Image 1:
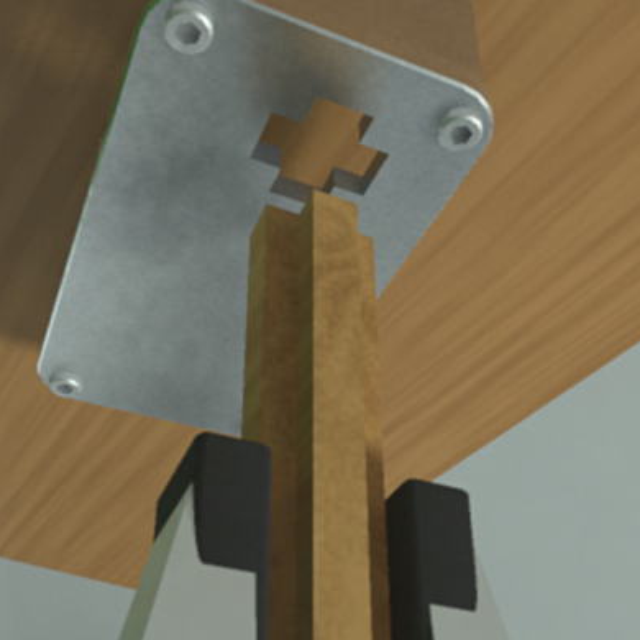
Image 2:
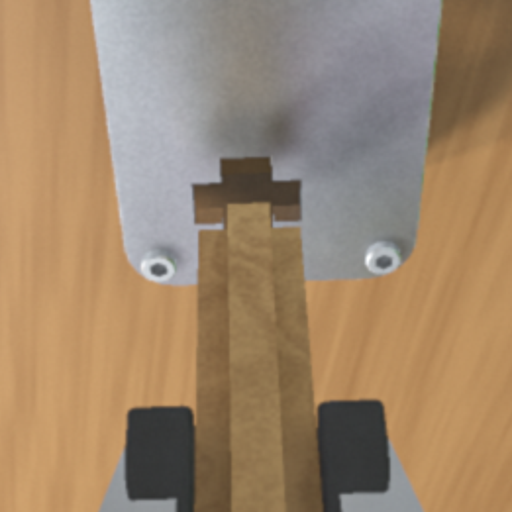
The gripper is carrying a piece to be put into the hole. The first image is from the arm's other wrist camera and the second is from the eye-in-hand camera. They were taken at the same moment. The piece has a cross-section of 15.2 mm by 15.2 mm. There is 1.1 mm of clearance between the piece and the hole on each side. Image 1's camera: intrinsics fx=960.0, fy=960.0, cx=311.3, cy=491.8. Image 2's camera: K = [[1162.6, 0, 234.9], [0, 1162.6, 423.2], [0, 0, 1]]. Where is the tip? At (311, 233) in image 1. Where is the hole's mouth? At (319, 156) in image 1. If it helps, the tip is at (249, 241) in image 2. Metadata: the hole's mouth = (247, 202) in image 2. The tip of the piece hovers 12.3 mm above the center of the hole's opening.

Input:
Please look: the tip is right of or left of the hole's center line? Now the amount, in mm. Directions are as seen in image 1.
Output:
1 mm left

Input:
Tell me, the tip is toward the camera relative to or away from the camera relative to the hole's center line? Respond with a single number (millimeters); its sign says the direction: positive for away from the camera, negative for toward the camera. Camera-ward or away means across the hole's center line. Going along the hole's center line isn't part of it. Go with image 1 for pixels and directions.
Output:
2

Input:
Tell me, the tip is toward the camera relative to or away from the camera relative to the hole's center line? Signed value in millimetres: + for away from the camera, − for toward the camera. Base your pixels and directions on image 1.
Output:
2

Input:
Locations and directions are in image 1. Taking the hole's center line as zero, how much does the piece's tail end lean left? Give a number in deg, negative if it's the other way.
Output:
0

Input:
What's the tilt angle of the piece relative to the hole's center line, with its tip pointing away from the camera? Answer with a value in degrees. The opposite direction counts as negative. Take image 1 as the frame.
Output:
0
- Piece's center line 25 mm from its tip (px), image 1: (311, 387)
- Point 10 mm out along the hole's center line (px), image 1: (319, 208)
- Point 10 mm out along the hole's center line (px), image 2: (248, 243)
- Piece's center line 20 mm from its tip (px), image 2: (252, 335)
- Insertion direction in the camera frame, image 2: [-0.01, -0.75, 0.66]
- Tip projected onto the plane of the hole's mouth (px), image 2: (248, 190)
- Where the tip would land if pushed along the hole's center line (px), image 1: (311, 168)
